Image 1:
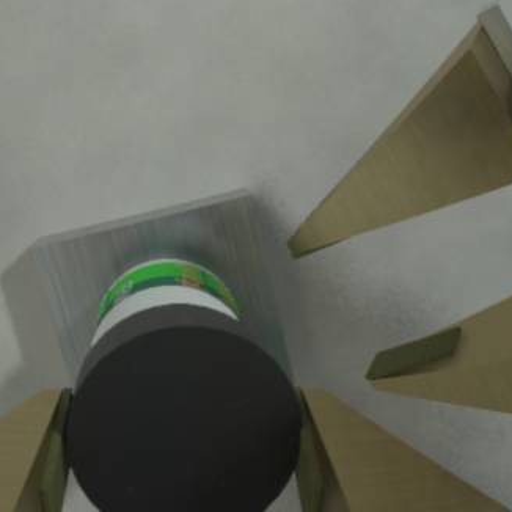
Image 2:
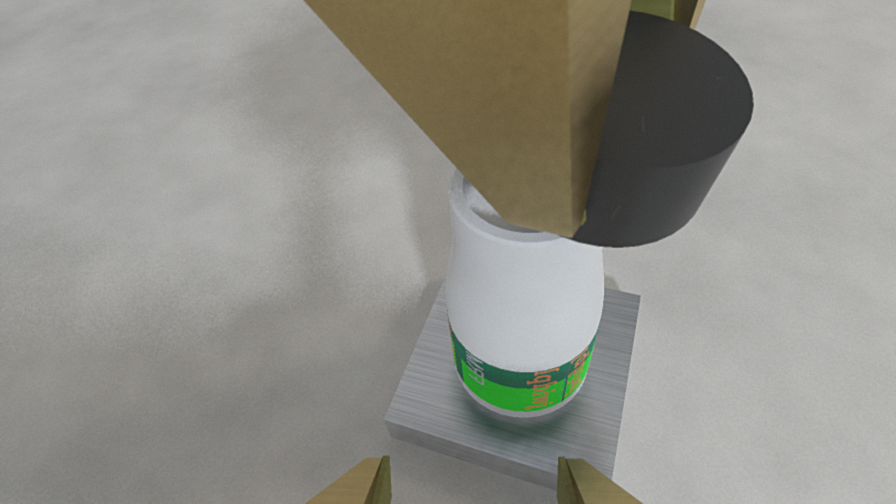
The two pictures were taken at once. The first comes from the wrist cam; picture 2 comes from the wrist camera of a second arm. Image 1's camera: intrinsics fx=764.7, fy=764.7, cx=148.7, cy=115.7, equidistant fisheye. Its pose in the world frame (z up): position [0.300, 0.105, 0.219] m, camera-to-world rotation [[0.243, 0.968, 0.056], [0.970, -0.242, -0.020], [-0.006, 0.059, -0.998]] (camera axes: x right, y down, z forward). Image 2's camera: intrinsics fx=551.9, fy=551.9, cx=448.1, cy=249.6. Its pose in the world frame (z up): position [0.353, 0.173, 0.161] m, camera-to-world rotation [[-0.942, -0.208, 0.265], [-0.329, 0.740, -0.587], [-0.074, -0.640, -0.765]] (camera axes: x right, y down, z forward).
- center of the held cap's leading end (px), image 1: [178, 402]
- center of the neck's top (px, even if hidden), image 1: [174, 441]
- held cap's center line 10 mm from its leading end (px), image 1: [181, 421]
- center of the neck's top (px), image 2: [528, 183]
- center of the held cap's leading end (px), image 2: [598, 164]
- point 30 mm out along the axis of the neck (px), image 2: [535, 47]
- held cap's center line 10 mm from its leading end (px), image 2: [612, 122]
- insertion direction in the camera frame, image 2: [0.07, 0.64, 0.76]
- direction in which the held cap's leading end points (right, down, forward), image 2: [-0.01, 0.57, 0.82]
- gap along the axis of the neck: 11 mm
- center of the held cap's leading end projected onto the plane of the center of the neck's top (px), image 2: [590, 207]
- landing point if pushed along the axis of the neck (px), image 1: [176, 379]
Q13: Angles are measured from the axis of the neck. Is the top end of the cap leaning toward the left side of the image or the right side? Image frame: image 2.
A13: Right side
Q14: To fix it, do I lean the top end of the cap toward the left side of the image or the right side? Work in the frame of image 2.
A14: Left side
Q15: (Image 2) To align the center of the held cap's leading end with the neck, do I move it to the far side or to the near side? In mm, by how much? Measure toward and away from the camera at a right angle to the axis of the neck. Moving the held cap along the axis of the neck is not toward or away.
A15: far side, 5 mm
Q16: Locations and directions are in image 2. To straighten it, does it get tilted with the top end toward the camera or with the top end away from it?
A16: Top away
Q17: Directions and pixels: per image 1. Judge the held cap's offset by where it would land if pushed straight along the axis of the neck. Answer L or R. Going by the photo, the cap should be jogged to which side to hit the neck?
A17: L
